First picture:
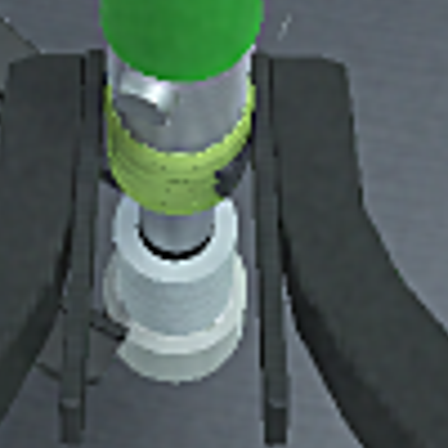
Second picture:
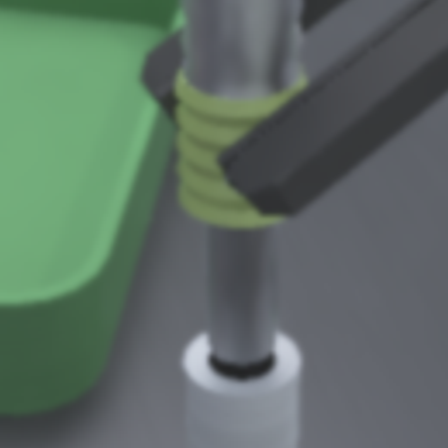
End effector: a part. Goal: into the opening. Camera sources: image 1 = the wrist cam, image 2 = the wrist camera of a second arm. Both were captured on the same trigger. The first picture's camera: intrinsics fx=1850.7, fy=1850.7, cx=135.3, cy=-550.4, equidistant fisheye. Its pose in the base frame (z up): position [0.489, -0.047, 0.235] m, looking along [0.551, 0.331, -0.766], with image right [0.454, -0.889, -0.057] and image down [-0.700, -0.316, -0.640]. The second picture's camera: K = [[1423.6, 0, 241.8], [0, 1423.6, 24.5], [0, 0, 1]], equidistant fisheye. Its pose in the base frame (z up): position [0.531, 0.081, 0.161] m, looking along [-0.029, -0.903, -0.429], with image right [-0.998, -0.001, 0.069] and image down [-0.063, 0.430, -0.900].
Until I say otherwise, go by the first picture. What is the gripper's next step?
It's lined up and straight, so guide it straight in.

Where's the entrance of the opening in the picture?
(175, 225)

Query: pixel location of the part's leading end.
(177, 218)

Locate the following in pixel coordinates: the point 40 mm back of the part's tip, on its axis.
(180, 20)

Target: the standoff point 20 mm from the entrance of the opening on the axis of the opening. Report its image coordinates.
(176, 141)

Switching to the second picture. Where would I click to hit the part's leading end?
(241, 342)

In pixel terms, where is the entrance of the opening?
(242, 359)

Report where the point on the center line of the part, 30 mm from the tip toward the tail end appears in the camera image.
(241, 46)

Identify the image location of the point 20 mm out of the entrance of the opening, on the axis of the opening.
(242, 173)

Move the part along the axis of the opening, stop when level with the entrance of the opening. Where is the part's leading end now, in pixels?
(241, 359)

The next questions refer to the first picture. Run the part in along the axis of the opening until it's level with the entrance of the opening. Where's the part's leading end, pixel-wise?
(177, 225)
